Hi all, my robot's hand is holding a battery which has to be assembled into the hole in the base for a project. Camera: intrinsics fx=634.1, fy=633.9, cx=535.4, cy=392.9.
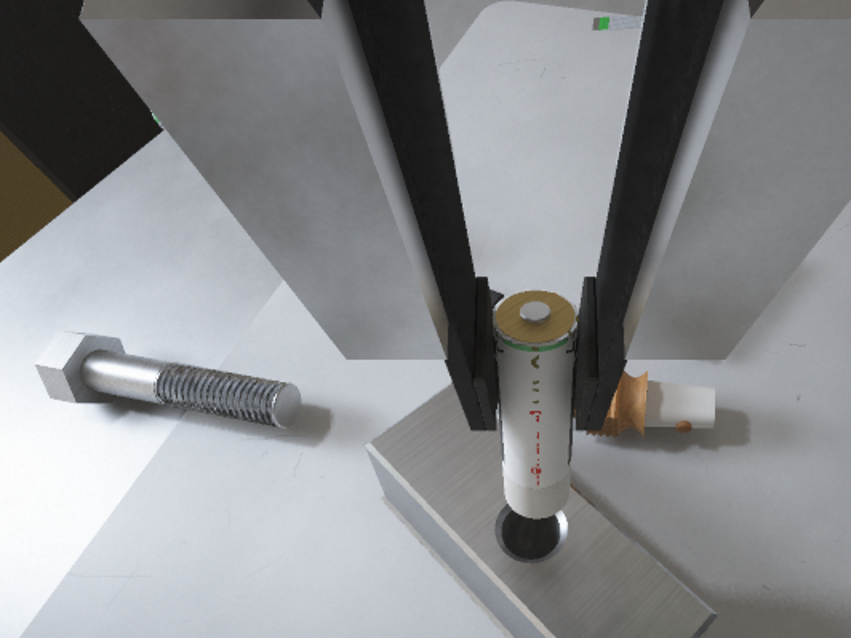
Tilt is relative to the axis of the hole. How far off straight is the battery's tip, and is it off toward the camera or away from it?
6°, toward the camera
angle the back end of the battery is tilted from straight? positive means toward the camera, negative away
-6°
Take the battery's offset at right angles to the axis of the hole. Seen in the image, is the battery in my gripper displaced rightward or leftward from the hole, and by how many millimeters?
Rightward, 2 mm
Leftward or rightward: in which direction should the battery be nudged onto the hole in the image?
Leftward
